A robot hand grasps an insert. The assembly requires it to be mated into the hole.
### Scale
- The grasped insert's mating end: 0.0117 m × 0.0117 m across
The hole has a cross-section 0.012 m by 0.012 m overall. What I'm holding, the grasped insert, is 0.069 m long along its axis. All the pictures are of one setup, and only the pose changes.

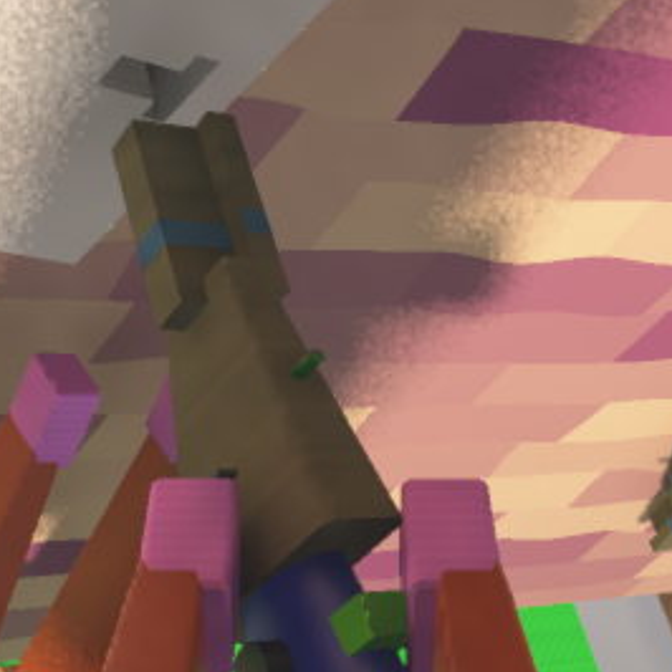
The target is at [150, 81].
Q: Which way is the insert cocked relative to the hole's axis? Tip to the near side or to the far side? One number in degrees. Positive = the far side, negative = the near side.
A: 0.0
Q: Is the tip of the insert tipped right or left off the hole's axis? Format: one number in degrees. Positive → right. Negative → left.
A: -1.1
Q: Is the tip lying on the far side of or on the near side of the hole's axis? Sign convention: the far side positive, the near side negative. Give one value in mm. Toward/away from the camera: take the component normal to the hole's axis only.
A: 0
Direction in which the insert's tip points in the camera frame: [-0.28, -0.78, 0.57]
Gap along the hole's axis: 8 mm

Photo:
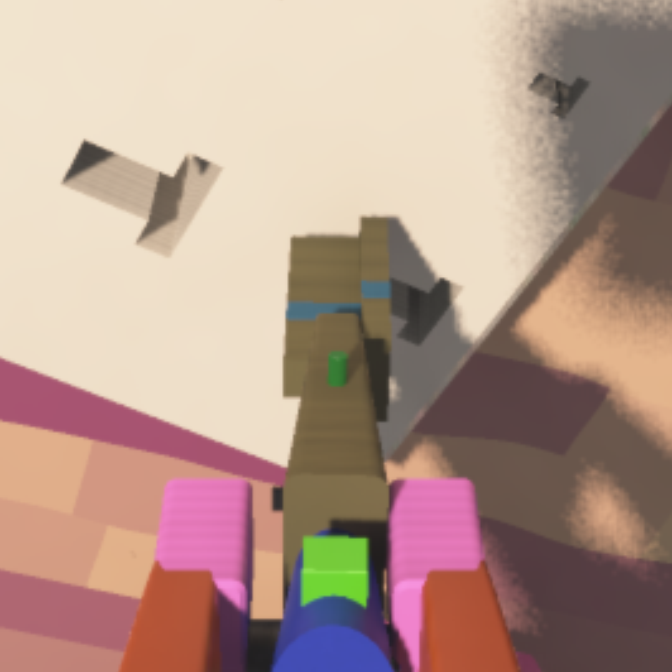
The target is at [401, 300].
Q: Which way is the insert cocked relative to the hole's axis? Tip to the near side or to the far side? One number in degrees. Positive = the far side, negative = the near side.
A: 5.9
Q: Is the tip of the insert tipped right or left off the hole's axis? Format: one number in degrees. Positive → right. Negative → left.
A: -2.1
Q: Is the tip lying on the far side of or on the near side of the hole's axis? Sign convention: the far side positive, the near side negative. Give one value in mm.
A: -11
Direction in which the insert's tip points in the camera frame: [0.02, -0.50, 0.87]
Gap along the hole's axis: 5 mm

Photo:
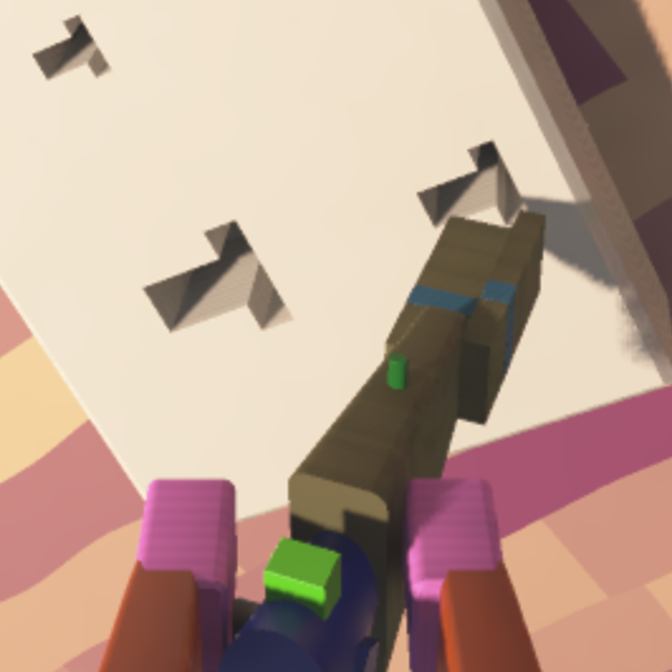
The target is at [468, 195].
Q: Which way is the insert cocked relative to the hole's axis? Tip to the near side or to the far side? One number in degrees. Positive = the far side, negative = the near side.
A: -7.3
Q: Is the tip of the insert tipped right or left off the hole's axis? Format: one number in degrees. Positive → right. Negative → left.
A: 14.5
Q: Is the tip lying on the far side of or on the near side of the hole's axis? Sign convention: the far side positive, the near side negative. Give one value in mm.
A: 0
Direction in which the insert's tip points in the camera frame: [0.36, -0.53, 0.77]
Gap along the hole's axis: 10 mm
